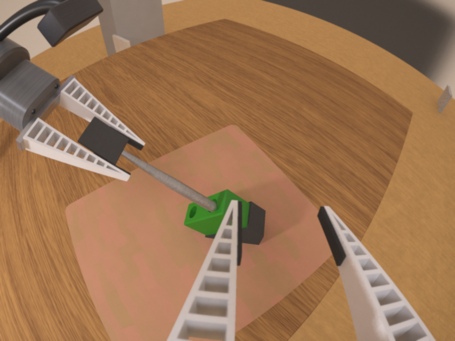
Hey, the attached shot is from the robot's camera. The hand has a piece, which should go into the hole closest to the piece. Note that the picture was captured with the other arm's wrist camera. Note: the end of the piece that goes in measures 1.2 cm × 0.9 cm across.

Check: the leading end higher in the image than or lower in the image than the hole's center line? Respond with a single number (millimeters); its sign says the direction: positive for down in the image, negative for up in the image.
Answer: +1.0
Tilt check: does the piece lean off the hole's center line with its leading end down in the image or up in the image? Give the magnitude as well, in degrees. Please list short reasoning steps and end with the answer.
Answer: Leading end at (215, 208)
50 mm back along its center line: (179, 187)
If it were straight, that would be at (179, 187)
The difference has a component of 0.0 px down in the image
At about 1.0 px/mm, that's 0.0 / 1.0 = 0.0 mm
Its rear end leans asin(0.0 / 50) = 0° that way
Answer: 0 deg
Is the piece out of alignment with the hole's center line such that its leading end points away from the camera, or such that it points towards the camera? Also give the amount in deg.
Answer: 0 deg
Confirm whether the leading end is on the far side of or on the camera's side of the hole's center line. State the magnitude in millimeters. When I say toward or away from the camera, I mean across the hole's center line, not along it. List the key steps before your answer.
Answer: Leading end at (215, 208), hole at (212, 205)
Gap along the axis ≈ 1.4 mm
Pushed straight in, it lands at (216, 208)
Its miss has a component of 5.0 px towards the camera
Scale that way ≈ 0.48 px/mm
Offset = 5.0 / 0.48 = 10.4 mm
Answer: 10.4 mm to the camera's side
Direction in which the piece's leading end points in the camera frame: [0.70, 0.50, 0.51]
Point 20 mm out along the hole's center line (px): (199, 197)
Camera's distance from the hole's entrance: 25.7 cm
